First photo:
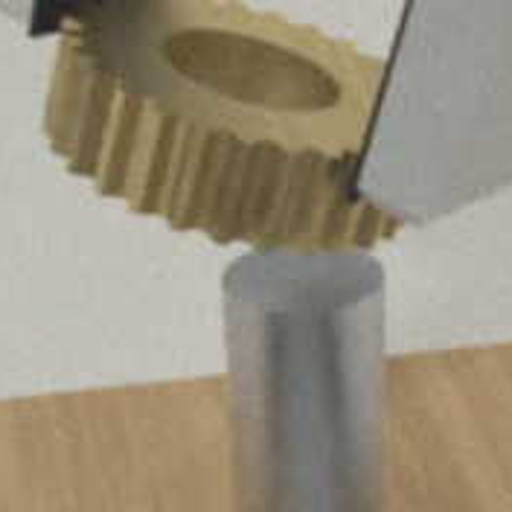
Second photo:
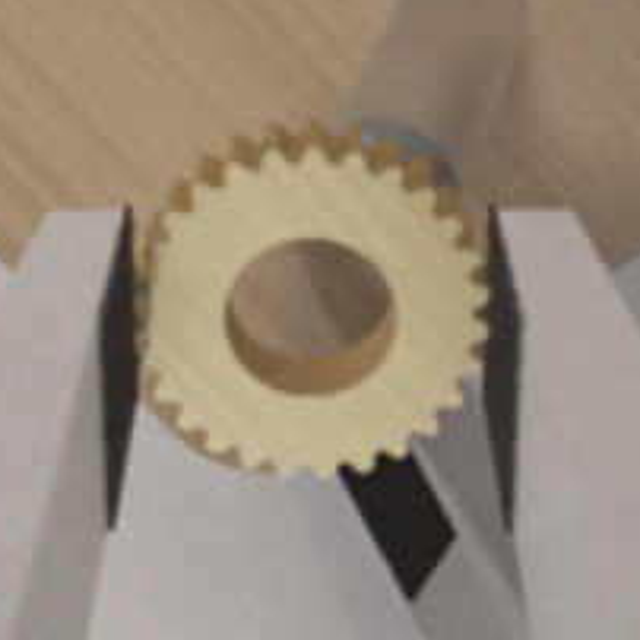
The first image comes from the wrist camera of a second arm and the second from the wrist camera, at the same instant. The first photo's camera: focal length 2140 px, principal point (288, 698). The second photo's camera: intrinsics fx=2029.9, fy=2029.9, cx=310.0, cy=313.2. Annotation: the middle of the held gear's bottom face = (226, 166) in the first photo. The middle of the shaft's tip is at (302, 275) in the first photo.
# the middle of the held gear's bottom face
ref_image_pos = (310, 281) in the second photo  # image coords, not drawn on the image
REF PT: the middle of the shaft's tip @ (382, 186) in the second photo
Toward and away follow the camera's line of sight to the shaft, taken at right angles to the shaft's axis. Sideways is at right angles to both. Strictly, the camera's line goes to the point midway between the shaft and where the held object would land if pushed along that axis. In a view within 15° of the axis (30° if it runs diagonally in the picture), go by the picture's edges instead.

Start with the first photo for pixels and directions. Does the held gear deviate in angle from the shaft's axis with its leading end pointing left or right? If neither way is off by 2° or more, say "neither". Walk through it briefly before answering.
Leading end at (226, 166)
10 mm back along its center line: (261, 33)
If it were straight, that would be at (218, 28)
The difference has a component of 42.8 px right
At about 14.5 px/mm, that's 42.8 / 14.5 = 3.0 mm
Its rear end leans asin(3.0 / 10) = 17° that way, so its leading end points left
Final answer: Left
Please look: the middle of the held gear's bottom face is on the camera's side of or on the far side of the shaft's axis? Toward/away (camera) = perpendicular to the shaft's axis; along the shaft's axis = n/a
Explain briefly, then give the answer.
The first photo: leading end at (226, 166), shaft at (302, 275)
The second photo: leading end at (310, 281), shaft at (382, 186)
Let g be the gap along the axis, d the offset away from the first photo's camera, and s the offset to the right in the first photo
s ≈ -5.3 mm
In the first photo it looks 7.9 mm out along the axis: 0.9 g + 0.43 d + 0.01 s = 7.9
In the second photo it looks -2.0 mm across the axis (right is positive): -0.83 d + 0.56 s = -2.0
Solving: g = 9.4 mm, d = -1.2 mm
Final answer: Camera's side
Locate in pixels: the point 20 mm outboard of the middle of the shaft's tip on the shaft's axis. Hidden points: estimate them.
(294, 9)
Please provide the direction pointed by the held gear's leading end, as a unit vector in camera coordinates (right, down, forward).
[-0.26, 0.78, 0.57]
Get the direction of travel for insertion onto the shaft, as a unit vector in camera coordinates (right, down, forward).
[0.03, 0.80, 0.59]
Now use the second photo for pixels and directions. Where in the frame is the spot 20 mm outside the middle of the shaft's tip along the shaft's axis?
(322, 316)
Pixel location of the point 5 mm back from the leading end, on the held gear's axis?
(310, 306)
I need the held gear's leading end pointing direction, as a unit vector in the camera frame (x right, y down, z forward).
[0.00, -0.39, 0.92]
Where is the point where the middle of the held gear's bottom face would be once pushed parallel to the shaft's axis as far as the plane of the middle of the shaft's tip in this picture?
(338, 224)
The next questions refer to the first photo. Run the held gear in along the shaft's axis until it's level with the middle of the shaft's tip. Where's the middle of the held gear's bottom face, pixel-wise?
(232, 285)
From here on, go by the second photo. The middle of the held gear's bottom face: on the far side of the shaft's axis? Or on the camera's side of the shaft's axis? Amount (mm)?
5.0 mm to the far side
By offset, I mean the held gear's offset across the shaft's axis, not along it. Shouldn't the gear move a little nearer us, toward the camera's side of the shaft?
Yes
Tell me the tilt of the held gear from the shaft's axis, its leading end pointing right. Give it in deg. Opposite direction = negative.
-10
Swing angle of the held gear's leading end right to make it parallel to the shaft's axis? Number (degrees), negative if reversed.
10
